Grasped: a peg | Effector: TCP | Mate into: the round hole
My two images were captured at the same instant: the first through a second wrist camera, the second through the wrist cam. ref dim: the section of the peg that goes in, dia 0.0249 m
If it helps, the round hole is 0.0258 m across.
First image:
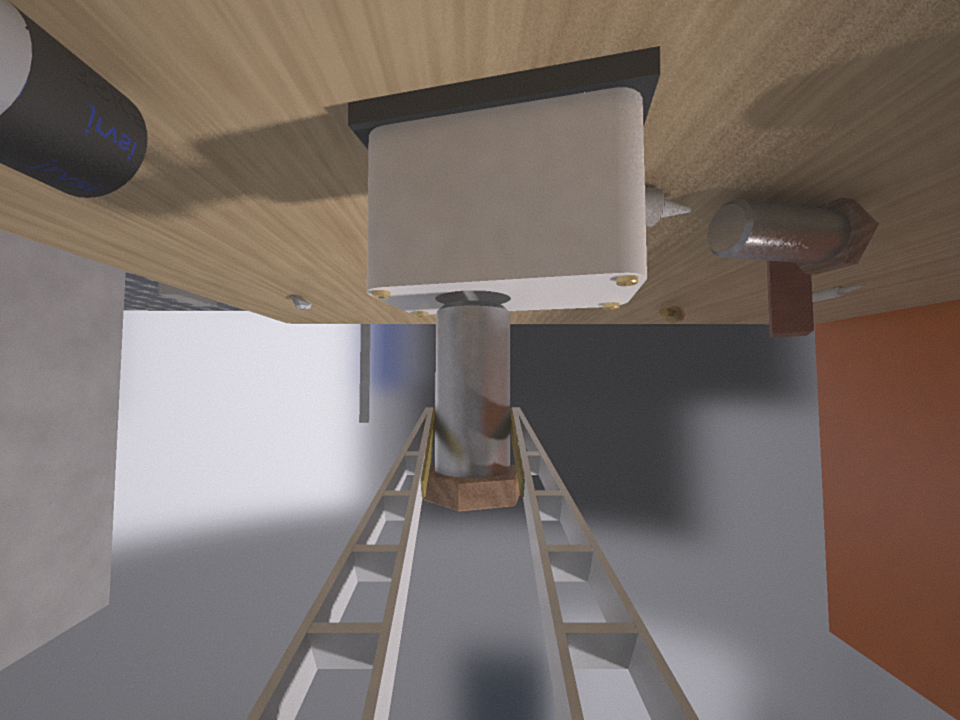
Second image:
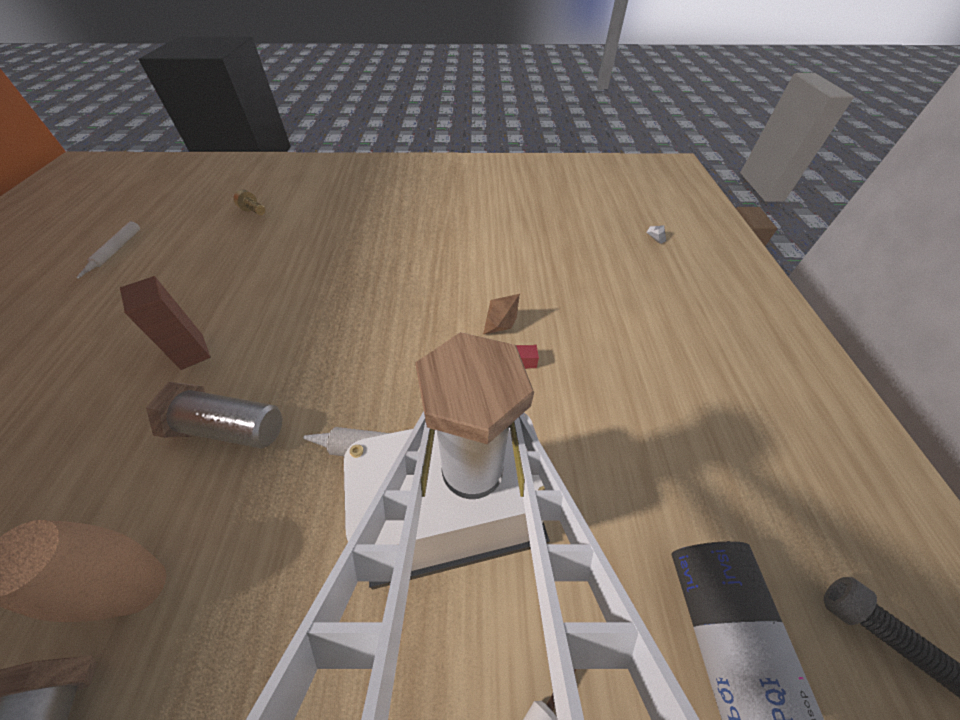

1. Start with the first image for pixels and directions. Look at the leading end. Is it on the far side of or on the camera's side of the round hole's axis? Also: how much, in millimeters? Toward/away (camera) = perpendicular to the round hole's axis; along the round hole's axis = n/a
0.1 mm to the far side

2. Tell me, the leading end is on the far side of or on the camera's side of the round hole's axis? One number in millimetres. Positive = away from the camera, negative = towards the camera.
0.1

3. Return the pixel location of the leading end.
x=473, y=307

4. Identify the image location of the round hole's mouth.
x=473, y=299

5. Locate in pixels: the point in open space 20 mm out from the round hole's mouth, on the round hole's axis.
x=473, y=358

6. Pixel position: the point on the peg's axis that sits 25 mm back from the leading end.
x=472, y=380

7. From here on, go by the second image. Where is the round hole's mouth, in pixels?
x=472, y=468

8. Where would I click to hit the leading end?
x=472, y=465

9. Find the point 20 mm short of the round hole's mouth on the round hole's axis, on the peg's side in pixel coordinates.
x=472, y=446

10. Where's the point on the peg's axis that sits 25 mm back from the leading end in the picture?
x=472, y=437

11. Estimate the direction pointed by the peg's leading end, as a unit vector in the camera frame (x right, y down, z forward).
[0.00, 0.62, 0.79]

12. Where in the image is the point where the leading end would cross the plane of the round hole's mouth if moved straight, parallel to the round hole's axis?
x=472, y=468

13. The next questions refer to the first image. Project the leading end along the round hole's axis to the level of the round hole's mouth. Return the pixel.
x=473, y=299
